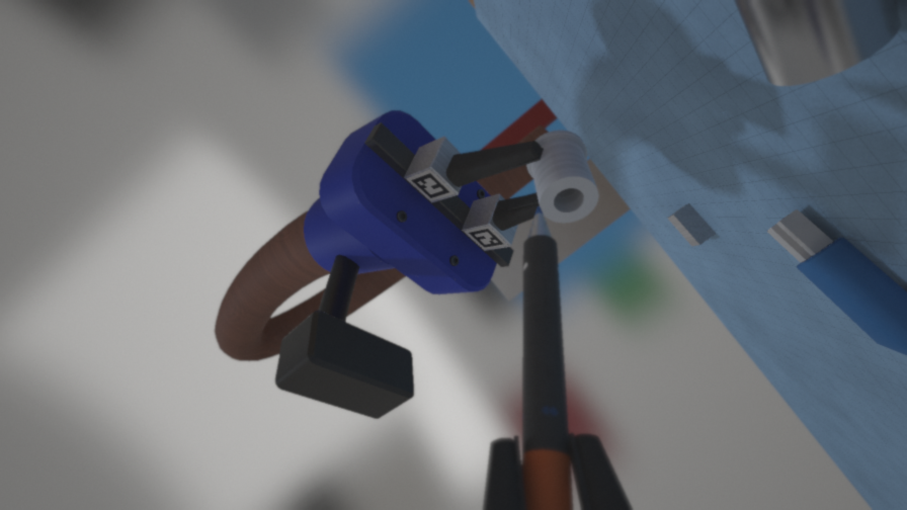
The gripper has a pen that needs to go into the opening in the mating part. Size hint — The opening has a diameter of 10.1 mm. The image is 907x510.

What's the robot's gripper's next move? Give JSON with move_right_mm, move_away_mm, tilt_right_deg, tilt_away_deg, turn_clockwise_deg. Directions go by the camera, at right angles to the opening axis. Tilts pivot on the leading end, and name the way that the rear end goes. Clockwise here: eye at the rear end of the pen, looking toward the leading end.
{"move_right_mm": 9.1, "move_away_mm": 16.1, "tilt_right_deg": 7, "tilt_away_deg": -3, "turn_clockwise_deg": 0}

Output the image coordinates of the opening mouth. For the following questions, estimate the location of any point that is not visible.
(568, 200)

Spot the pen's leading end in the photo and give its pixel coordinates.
(539, 207)

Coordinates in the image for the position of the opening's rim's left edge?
(553, 204)

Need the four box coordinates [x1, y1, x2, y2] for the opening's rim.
[553, 188, 584, 212]

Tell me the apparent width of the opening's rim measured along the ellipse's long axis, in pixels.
31 px

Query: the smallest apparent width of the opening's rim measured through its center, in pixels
23 px

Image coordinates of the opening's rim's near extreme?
(566, 188)

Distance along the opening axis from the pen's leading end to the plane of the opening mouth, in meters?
0.0191 m

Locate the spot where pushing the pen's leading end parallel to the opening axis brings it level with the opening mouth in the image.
(530, 169)
